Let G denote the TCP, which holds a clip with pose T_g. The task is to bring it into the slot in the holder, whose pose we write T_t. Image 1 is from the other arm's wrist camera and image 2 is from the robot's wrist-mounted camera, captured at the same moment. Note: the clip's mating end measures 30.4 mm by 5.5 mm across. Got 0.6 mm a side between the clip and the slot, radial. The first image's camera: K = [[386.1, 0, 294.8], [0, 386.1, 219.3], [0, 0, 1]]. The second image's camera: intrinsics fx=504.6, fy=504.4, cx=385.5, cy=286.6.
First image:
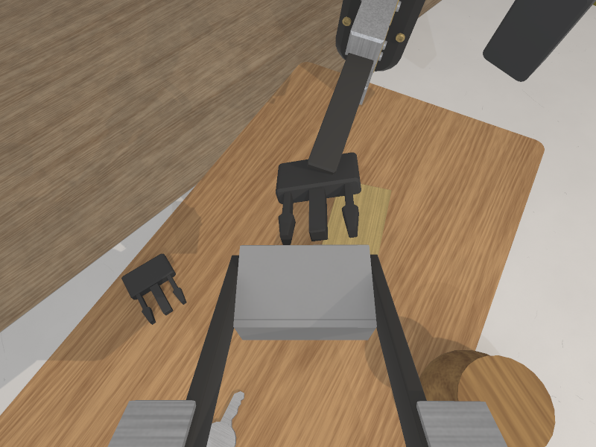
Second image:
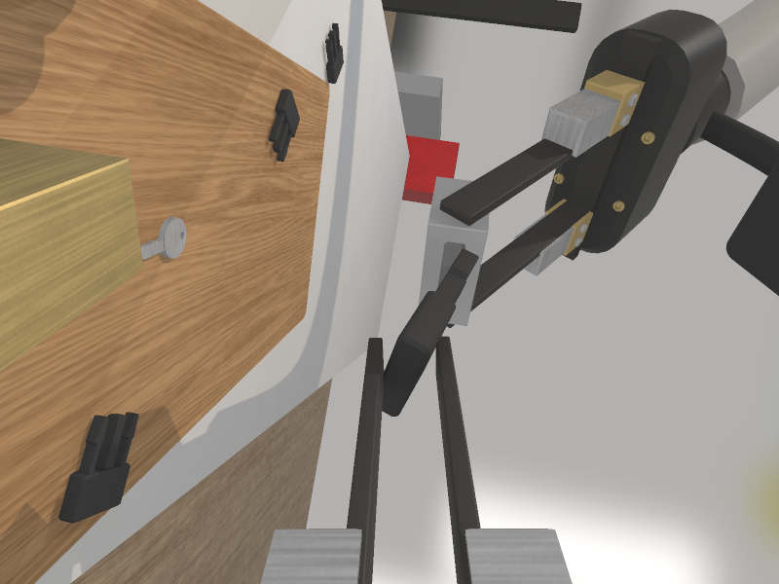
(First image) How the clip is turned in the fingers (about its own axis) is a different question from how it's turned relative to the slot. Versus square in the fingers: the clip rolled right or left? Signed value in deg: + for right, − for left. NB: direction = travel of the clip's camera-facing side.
-17
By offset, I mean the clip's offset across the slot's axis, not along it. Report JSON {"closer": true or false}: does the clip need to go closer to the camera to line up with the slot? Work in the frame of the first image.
{"closer": false}
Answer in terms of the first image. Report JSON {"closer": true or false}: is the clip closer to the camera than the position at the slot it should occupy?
{"closer": true}
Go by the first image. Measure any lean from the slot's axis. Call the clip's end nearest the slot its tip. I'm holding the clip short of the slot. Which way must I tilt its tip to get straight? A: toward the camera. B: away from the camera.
B
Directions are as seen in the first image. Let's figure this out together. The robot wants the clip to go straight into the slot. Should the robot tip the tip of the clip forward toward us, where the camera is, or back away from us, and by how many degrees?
Back away from us, 17 degrees.
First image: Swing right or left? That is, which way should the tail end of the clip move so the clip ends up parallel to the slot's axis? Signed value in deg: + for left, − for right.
1
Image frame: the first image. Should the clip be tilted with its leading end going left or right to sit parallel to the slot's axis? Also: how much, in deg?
Right, 1°
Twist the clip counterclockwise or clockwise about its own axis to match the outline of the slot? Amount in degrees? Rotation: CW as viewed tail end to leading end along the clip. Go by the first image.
Counterclockwise, 11°
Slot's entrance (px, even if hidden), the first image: [304, 255]
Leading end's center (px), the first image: [318, 236]
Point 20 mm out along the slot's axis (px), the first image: [304, 207]
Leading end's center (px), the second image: [456, 282]
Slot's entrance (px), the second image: [449, 279]
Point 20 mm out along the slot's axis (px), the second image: [444, 323]
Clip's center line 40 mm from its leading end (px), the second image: [402, 372]
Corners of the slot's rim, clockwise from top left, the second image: [444, 241], [466, 244], [453, 313], [434, 310]
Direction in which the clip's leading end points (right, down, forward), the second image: [0.45, -0.59, 0.67]
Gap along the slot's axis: 6 mm
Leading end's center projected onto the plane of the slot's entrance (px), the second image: [457, 269]
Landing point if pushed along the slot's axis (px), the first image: [318, 252]
